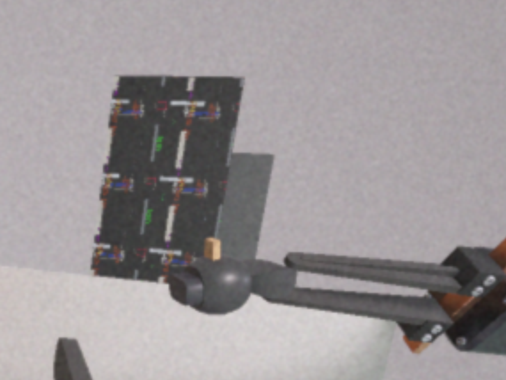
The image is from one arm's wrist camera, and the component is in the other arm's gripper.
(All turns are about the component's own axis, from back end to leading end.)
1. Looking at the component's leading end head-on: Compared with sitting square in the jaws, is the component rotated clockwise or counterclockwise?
counterclockwise
